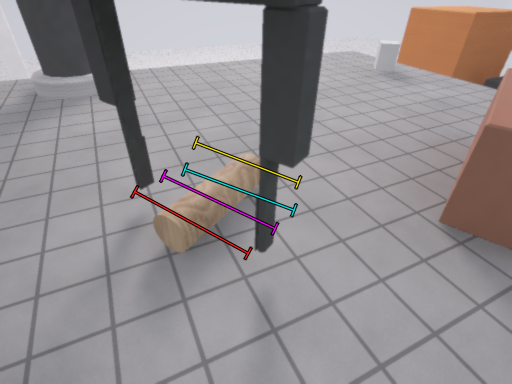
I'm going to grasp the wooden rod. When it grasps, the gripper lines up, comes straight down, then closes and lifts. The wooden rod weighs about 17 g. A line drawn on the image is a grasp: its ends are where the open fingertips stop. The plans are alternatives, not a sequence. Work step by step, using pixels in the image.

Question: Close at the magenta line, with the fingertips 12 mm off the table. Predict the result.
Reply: Open fingertips: (163, 176) and (274, 228)
Way in: clear.
The fingers overlap it by 10 mm from their tips.
Width at the pads: 22 mm
Once gripped, the pads press on it about 5° from head-on.
Weight: about 17 g
Center of mass: (216, 196), 4 mm horizontally from the middle of where it's gripped
The pads can hold that.
Answer: It's held firmly, and lifts cleanly.

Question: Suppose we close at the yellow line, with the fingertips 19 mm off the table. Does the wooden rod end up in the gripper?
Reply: Open fingertips: (195, 142) and (298, 182)
Way in: clear.
The fingers overlap it by 3 mm from their tips.
They meet a corner or a slope.
That's too steep for friction to hold.
Answer: No
